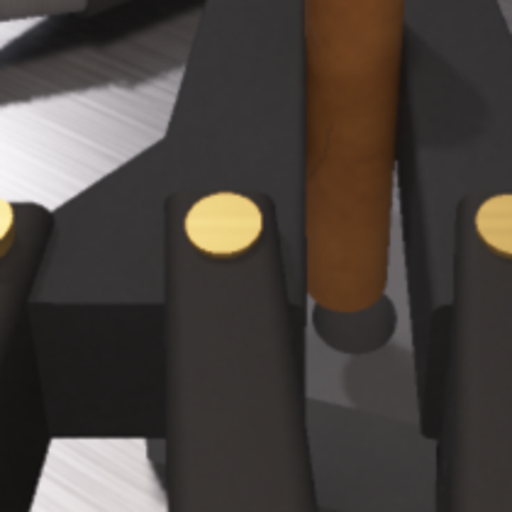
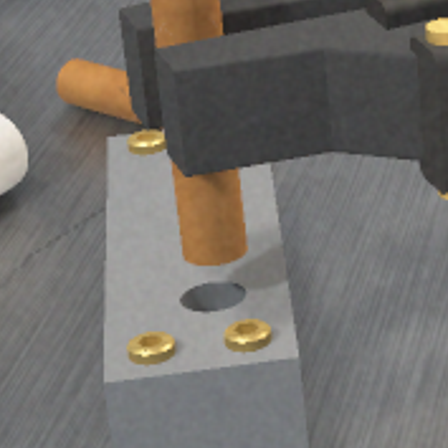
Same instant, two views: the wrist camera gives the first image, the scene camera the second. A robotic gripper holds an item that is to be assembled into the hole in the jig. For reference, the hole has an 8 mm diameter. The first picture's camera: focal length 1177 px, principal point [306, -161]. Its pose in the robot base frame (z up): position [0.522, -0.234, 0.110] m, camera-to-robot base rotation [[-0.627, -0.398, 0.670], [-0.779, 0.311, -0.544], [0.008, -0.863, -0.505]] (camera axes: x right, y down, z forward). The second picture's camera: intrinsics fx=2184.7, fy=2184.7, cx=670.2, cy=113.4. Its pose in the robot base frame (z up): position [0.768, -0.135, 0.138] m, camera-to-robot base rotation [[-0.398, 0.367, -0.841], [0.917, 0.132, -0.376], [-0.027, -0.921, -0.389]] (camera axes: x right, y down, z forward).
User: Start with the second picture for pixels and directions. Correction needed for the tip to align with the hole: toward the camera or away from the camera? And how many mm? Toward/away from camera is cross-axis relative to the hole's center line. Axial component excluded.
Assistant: 0.9 mm away
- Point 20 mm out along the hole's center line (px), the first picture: [361, 161]
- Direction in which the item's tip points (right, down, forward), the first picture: [-0.01, 0.86, 0.50]
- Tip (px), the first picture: [344, 275]
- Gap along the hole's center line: 6.4 mm
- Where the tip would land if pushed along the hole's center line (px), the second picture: [221, 298]
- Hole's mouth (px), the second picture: [213, 296]
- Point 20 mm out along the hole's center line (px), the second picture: [195, 146]
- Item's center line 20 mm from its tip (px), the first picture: [350, 110]
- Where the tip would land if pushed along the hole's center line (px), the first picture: [343, 322]
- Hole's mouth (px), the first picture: [354, 316]
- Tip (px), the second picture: [215, 251]
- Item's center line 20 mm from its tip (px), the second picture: [196, 98]
